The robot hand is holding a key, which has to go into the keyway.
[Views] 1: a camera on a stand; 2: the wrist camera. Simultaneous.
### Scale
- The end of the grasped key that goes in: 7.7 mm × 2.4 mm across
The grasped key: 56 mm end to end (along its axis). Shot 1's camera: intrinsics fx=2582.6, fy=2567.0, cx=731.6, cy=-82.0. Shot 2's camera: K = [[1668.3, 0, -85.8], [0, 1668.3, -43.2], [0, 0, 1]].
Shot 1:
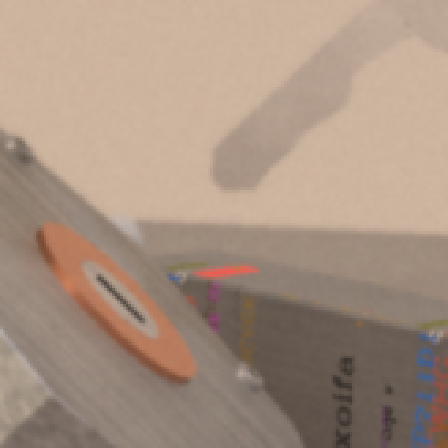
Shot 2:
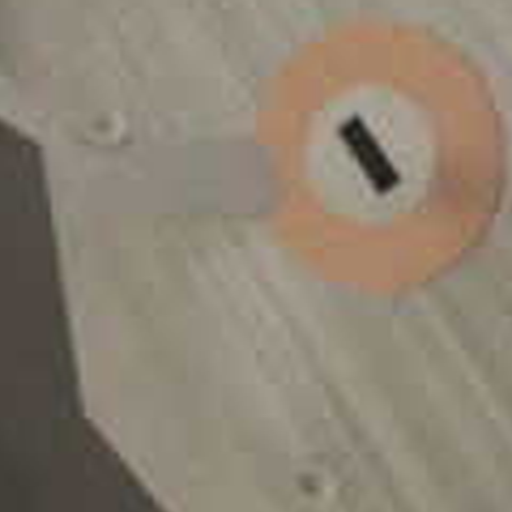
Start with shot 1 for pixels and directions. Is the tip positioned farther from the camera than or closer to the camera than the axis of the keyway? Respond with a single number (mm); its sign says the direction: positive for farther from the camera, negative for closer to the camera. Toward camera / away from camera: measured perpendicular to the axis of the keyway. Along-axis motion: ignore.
1.8
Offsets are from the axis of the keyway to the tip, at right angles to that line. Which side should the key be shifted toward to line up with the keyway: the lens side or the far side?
the lens side
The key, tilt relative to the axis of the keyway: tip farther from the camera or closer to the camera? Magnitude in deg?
closer, 5°
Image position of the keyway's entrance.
[120, 299]
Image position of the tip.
[218, 185]
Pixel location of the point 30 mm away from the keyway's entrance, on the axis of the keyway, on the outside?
[294, 135]
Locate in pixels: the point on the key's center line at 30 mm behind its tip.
[391, 23]
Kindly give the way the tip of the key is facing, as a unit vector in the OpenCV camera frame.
[-0.71, 0.68, -0.14]
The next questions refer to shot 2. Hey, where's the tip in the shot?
[272, 174]
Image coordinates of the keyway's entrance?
[368, 154]
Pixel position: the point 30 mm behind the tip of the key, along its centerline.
[56, 176]
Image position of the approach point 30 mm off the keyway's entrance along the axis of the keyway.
[209, 137]
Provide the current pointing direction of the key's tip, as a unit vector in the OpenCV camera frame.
[0.72, 0.08, 0.69]
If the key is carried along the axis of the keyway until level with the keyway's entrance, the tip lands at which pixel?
[365, 181]
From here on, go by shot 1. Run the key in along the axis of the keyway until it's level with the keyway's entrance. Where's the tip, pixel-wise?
[111, 285]
